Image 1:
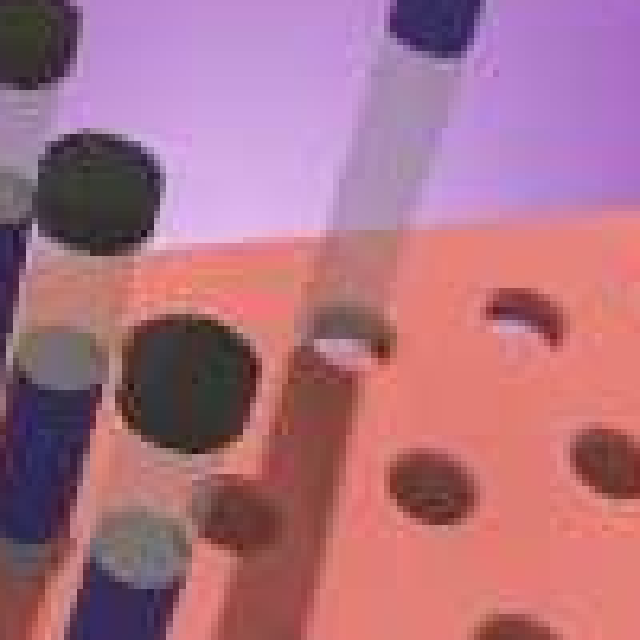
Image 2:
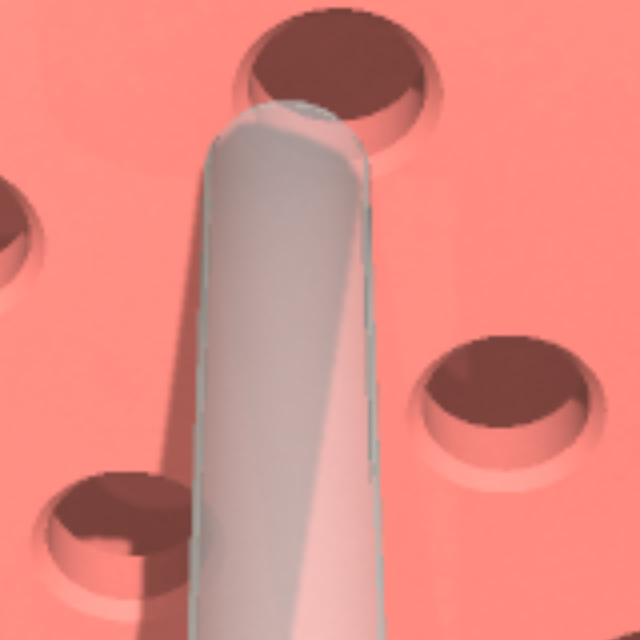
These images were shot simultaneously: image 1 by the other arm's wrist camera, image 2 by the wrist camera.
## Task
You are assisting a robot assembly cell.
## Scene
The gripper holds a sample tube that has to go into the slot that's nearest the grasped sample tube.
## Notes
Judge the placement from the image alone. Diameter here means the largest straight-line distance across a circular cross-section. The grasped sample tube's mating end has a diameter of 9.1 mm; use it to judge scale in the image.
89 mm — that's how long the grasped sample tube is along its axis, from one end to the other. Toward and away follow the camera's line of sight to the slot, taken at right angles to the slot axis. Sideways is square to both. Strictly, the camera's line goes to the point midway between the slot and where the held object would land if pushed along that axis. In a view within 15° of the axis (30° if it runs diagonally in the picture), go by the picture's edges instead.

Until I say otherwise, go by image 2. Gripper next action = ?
Shift the sample tube 2.8 mm to the right and 3.0 mm nearer to the camera. Then slide it straight in.

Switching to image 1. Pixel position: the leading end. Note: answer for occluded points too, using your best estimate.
(333, 337)

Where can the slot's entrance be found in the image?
(352, 336)

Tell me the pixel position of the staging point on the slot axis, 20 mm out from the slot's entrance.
(395, 207)

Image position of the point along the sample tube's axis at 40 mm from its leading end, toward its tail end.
(420, 60)

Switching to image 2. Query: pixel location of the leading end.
(286, 162)

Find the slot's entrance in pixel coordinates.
(337, 97)

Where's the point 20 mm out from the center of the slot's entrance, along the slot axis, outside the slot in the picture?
(342, 322)

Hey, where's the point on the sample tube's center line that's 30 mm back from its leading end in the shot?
(286, 527)

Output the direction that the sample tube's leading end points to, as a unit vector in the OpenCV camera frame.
[0.00, -0.49, 0.87]

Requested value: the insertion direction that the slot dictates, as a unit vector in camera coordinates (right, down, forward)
[0.00, -0.49, 0.87]

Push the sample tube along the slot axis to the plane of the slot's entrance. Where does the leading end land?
(286, 142)

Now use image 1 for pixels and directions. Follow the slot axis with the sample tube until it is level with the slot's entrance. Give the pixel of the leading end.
(329, 349)
